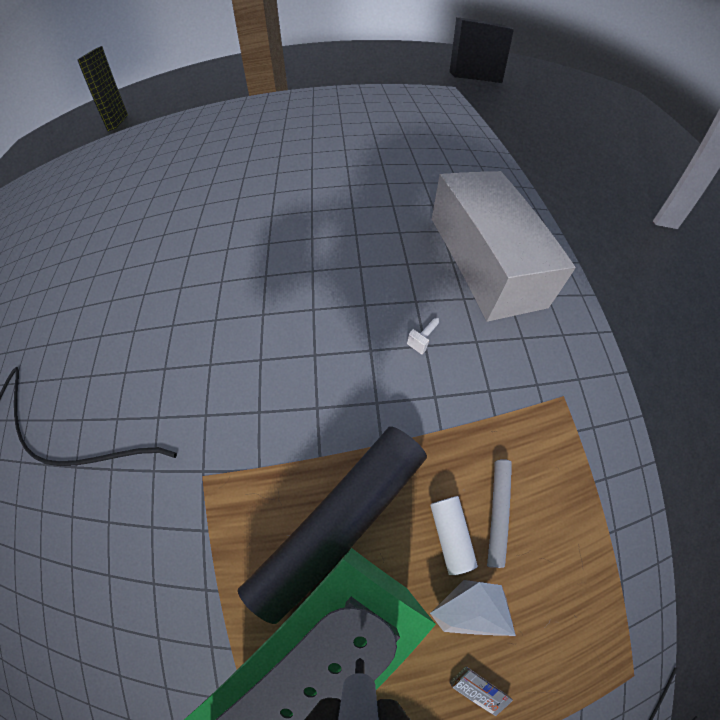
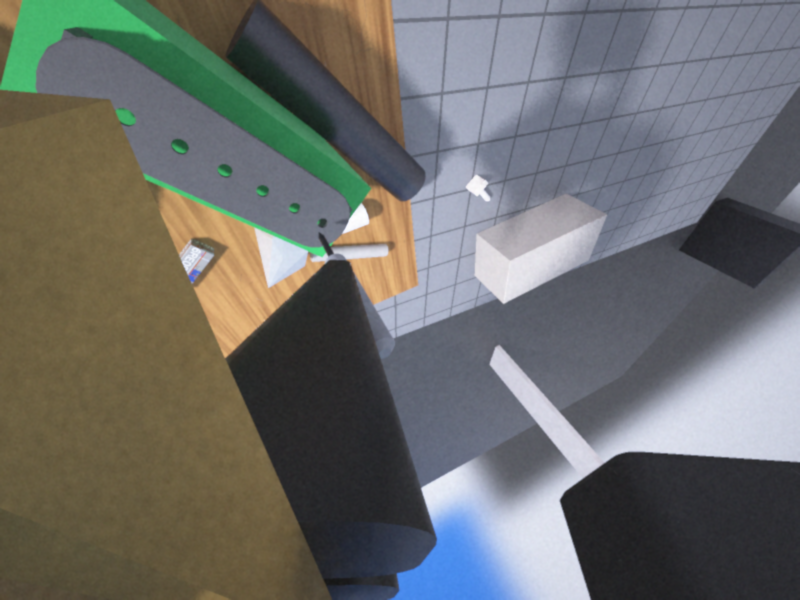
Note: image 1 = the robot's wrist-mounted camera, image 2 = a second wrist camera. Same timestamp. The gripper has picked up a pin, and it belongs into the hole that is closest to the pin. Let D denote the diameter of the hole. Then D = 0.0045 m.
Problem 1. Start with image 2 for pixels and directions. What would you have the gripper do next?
Move the pin 3 mm right and 1 mm farther from the camera. Then push it straight in.

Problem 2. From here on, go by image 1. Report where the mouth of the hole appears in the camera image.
[360, 642]

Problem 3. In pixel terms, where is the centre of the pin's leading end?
[360, 658]

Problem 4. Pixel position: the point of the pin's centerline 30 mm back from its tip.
[359, 698]

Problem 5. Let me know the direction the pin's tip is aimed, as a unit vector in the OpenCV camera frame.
[0.01, 0.46, 0.89]

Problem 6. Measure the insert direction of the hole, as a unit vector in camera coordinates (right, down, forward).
[0.01, 0.46, 0.89]

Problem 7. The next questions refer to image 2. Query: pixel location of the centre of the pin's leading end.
[318, 232]

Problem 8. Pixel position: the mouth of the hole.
[322, 223]

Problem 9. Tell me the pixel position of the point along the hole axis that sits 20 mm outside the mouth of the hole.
[336, 247]

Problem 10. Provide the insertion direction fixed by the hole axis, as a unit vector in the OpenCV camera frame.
[-0.42, -0.62, 0.66]

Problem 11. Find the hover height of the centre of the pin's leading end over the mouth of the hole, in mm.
7 mm

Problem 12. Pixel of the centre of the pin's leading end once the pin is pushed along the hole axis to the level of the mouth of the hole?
[314, 224]

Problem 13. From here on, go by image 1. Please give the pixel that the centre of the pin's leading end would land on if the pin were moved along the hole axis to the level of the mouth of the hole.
[360, 651]
